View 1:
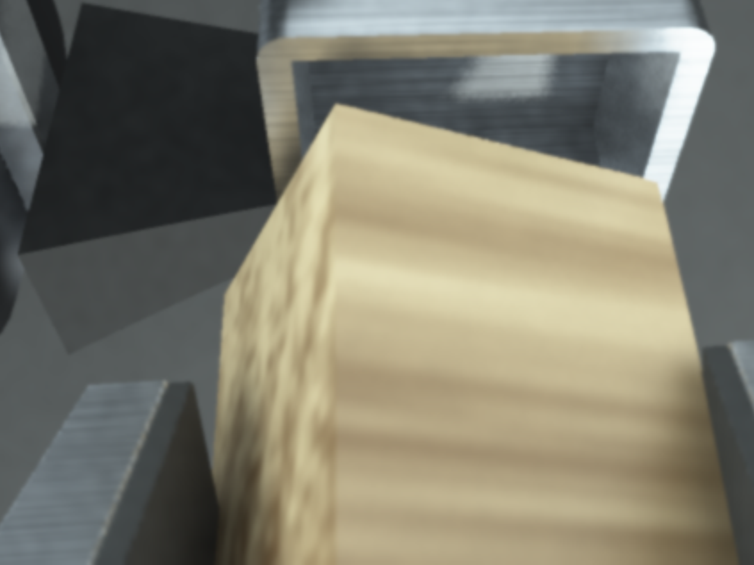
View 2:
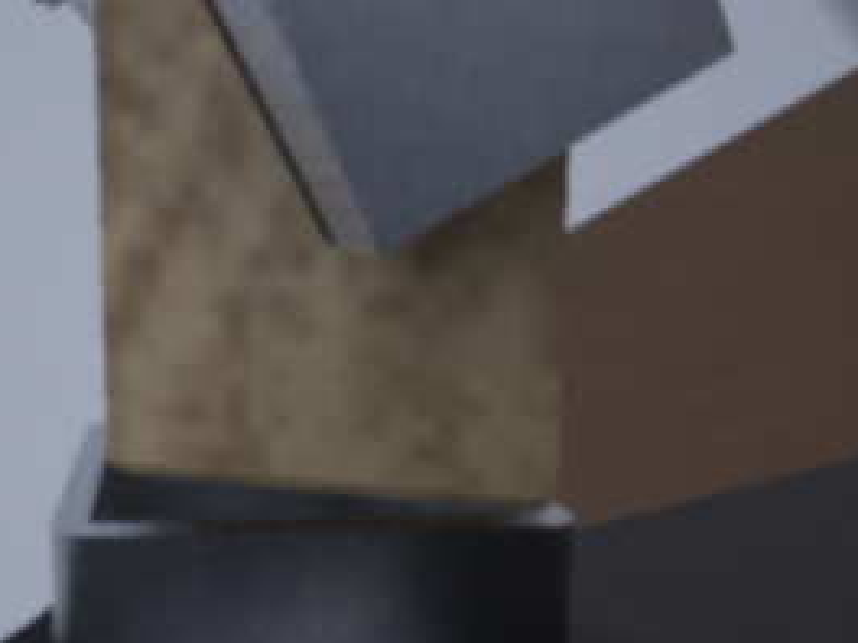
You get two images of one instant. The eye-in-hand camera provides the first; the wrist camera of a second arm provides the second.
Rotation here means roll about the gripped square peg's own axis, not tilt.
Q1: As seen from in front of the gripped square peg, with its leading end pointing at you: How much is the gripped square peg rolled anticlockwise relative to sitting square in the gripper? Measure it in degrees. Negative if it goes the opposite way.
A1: 29.3

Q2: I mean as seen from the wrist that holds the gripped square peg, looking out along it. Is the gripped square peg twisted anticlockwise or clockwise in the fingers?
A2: Clockwise

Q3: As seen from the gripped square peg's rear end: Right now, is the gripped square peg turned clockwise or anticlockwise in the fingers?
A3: Clockwise
